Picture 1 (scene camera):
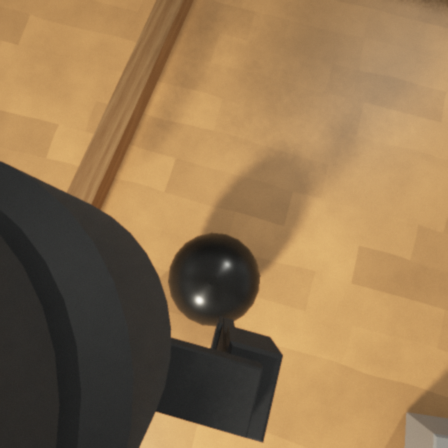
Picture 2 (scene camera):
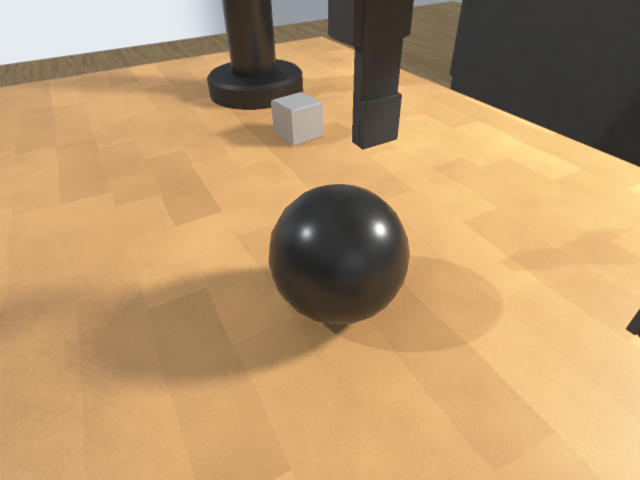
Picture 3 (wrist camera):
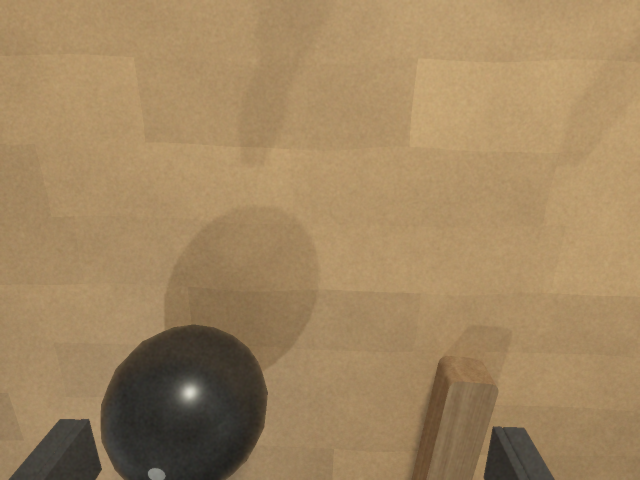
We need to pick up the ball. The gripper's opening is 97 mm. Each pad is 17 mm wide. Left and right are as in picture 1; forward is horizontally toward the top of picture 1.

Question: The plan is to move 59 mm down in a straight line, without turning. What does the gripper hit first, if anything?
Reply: The ball
